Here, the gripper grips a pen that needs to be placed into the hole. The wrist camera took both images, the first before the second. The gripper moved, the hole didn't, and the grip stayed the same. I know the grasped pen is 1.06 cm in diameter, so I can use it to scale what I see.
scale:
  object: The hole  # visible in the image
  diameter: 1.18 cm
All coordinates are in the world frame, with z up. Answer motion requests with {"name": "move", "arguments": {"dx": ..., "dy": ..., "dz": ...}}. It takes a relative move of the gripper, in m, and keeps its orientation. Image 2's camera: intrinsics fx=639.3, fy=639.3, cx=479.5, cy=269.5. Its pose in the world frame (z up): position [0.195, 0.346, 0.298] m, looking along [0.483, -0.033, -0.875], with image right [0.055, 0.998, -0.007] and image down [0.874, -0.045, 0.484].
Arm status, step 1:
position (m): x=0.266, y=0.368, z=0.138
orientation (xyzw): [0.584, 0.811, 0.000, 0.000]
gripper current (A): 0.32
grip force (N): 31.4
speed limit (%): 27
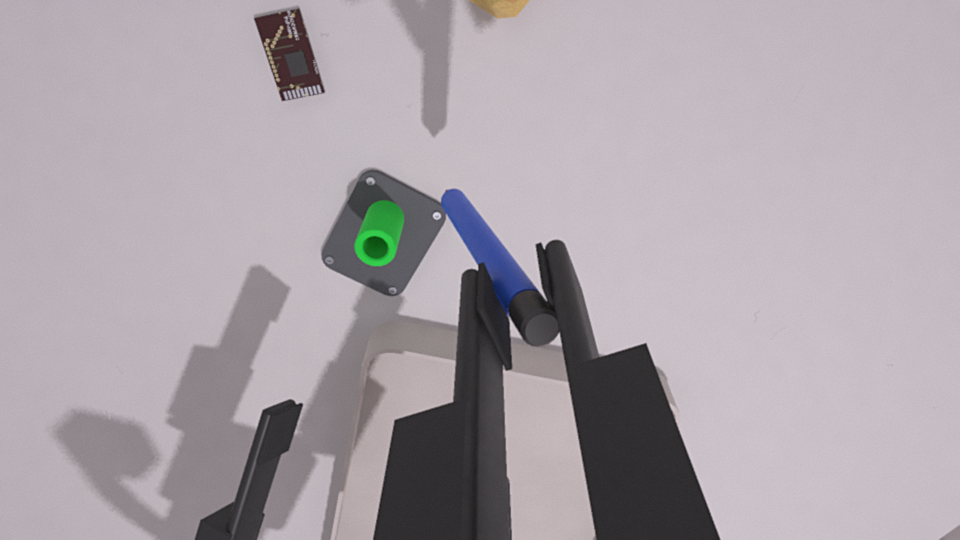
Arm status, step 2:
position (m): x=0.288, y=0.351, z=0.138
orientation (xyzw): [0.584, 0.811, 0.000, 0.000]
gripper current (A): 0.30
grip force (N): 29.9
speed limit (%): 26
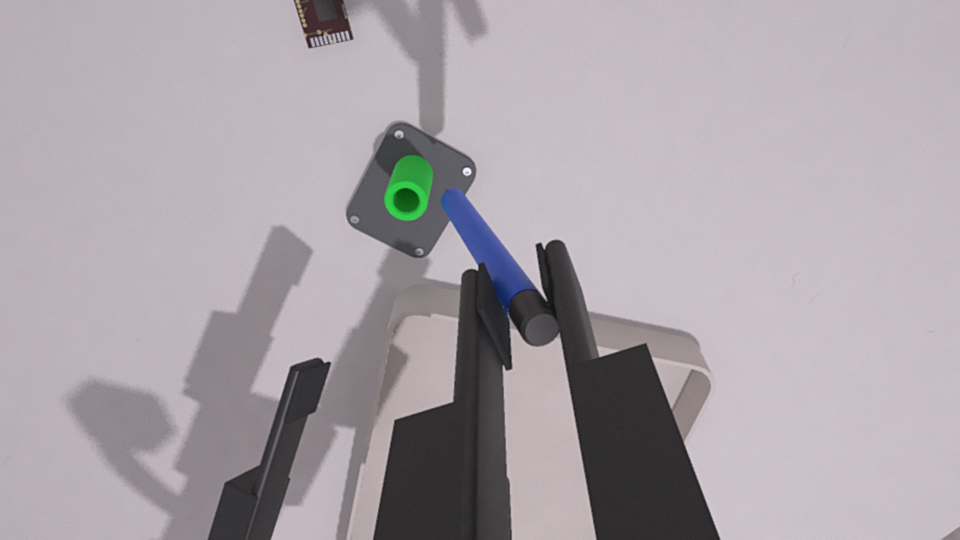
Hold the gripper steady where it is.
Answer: {"name": "move", "arguments": {"dx": 0.000, "dy": 0.000, "dz": 0.000}}
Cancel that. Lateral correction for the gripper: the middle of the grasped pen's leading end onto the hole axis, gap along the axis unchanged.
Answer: {"name": "move", "arguments": {"dx": 0.004, "dy": -0.018, "dz": 0.000}}
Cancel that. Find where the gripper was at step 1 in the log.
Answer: x=0.266, y=0.368, z=0.138
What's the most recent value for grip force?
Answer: 29.9 N
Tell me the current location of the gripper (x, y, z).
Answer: x=0.288, y=0.351, z=0.138
